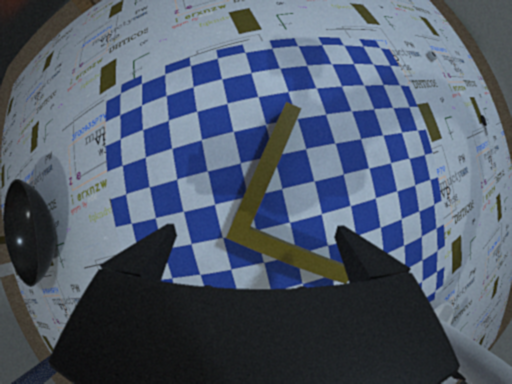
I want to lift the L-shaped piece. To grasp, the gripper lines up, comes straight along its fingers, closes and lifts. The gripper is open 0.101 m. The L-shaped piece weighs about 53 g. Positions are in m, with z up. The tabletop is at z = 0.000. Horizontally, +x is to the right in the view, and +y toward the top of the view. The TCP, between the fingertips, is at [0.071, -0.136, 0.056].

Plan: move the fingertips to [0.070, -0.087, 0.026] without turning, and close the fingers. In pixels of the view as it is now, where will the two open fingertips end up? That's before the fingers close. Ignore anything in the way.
[189, 160] and [319, 162]

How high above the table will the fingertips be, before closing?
0.026 m

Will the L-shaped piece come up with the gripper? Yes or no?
No
